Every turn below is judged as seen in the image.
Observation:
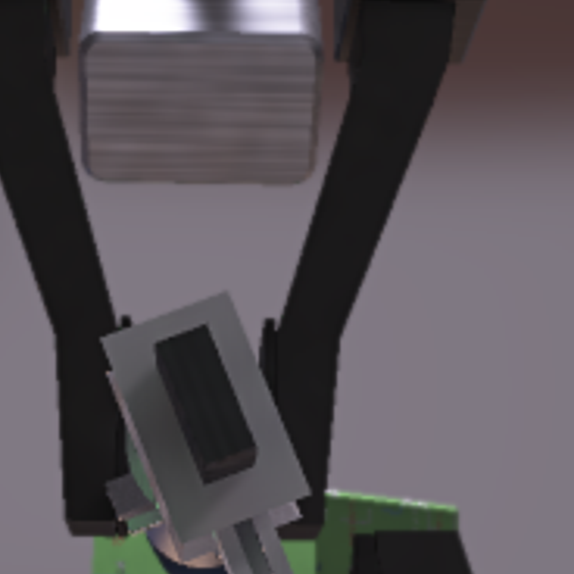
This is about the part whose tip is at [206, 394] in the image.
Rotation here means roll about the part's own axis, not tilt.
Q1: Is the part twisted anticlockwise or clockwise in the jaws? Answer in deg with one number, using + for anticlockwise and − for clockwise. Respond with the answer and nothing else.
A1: 22

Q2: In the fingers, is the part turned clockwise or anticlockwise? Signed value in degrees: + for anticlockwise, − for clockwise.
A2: 22
